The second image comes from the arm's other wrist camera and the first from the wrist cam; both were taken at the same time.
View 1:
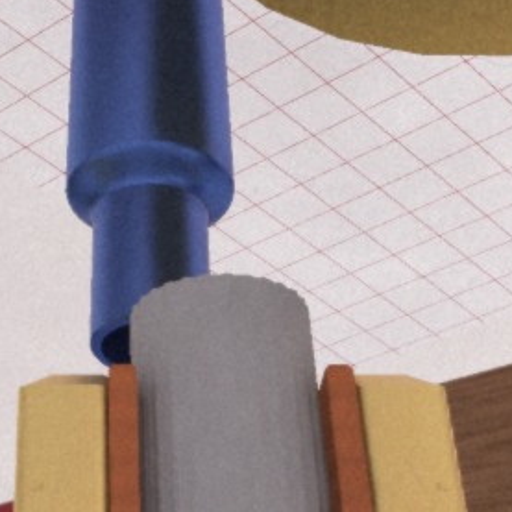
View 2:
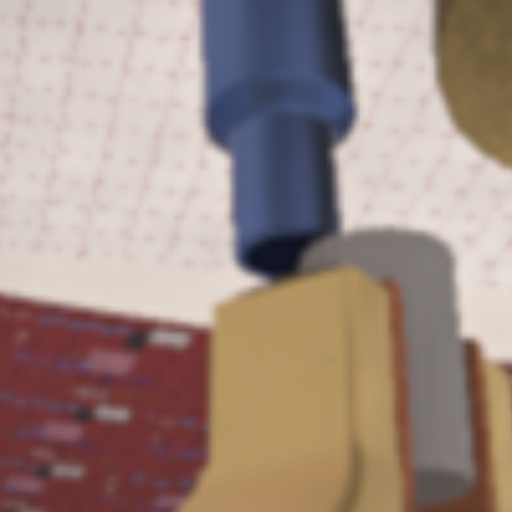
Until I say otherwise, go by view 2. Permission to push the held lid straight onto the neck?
No. Swing the held lid's tail end 3° right and 3° toward the camera, pivoting on its leading end. Shift the held lid 9.4 mm left and 1.8 mm toward the camera. Then guide it straight on.
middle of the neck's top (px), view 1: (151, 347)
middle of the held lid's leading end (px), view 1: (219, 316)
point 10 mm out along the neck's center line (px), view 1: (152, 446)
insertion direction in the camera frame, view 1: [0.02, -0.70, 0.71]
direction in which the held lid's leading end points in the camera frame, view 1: [0.00, -0.75, 0.66]
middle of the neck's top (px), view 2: (289, 256)
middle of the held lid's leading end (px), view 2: (377, 262)
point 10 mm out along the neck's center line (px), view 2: (294, 339)
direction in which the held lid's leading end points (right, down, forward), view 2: [0.00, -0.75, 0.66]
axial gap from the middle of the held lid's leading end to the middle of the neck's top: 0.7 mm
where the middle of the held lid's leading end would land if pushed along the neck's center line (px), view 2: (376, 256)
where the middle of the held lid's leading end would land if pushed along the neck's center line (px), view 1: (218, 309)
